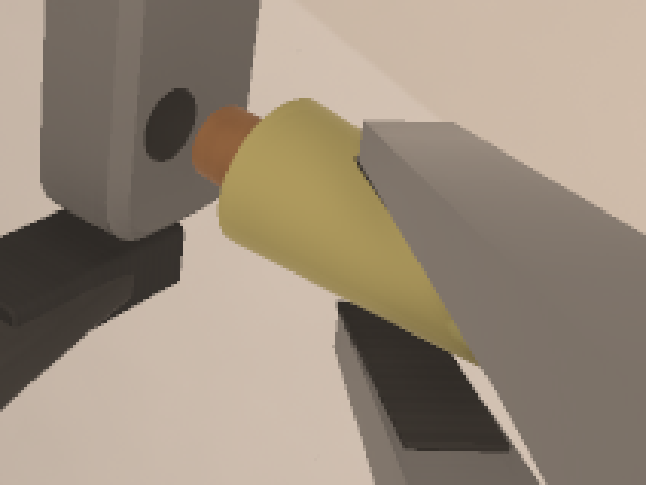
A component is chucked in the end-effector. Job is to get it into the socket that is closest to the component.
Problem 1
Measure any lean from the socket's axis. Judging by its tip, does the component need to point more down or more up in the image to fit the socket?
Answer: down

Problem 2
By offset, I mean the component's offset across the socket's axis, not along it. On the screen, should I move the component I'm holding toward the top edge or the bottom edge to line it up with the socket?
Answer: bottom

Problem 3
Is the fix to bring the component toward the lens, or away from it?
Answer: Toward the lens, 1 mm.
